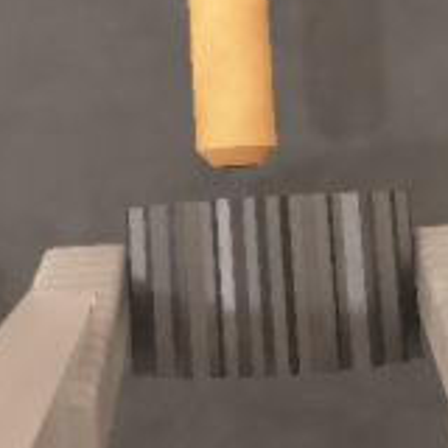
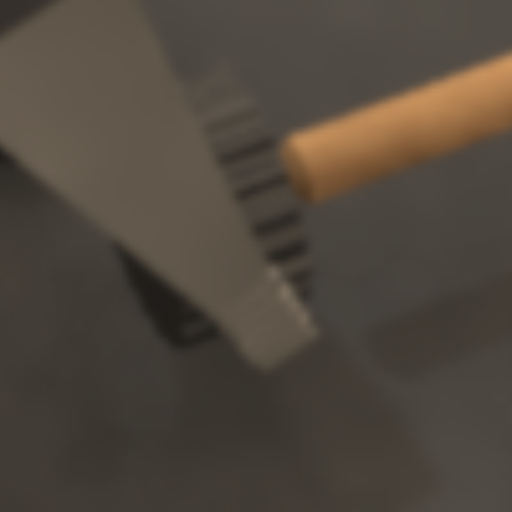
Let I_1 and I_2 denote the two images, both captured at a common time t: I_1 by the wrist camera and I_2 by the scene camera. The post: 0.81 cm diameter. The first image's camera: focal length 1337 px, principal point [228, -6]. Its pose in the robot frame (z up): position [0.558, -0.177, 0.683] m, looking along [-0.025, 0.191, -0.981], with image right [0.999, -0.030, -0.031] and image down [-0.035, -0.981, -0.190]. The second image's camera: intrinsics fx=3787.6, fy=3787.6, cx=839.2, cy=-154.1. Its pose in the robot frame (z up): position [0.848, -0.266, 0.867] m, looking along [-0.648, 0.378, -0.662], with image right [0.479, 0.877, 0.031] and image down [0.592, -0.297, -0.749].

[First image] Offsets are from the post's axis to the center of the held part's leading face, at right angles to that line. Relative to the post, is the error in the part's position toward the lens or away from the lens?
Toward the lens
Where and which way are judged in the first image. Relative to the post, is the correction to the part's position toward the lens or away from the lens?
Away from the lens
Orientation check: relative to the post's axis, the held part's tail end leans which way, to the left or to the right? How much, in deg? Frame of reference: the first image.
0°
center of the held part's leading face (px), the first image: [266, 202]
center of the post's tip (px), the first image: [237, 166]
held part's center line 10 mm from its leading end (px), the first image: [272, 305]
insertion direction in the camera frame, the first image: [-0.06, -0.98, 0.19]
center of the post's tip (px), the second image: [285, 177]
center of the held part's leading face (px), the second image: [261, 185]
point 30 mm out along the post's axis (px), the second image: [39, 269]
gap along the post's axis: 3.9 mm
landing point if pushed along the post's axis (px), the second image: [292, 173]
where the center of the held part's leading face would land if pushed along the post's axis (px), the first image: [263, 162]
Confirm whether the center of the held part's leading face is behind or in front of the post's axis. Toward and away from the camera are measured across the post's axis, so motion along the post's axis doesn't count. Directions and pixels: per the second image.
in front
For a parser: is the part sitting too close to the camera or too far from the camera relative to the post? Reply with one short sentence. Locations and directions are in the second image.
It is too close to the camera.
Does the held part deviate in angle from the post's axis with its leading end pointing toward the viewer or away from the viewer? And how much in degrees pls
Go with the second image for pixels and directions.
0°
